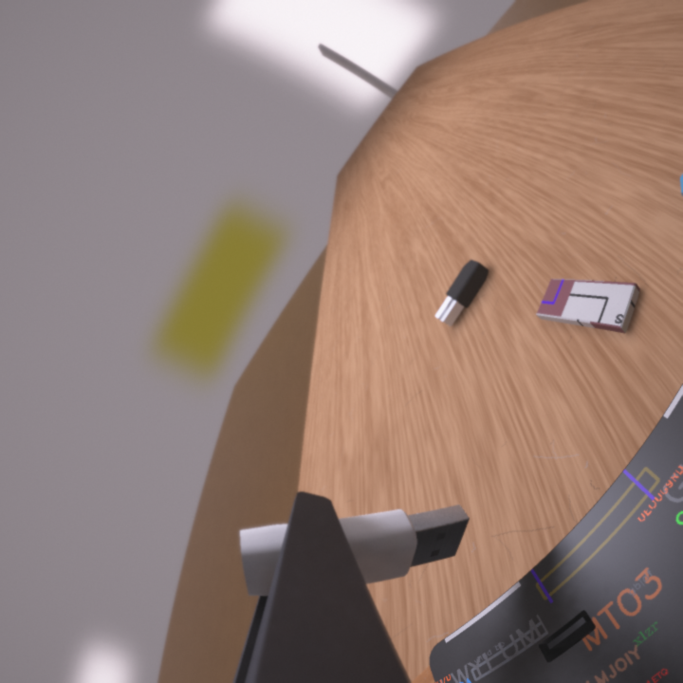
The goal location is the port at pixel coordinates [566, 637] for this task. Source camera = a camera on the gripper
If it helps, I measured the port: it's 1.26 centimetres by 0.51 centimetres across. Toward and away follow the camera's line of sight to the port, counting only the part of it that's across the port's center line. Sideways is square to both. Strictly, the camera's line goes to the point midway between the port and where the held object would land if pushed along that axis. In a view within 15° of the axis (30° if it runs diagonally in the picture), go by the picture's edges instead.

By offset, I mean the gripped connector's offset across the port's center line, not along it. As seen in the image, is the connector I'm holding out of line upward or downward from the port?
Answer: upward

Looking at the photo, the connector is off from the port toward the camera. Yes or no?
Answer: No

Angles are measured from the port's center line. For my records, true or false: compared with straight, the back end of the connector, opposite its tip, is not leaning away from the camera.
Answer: False

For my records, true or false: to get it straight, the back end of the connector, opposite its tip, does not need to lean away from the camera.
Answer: True

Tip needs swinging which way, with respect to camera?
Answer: Away from the camera.

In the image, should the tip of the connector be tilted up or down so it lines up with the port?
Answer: down
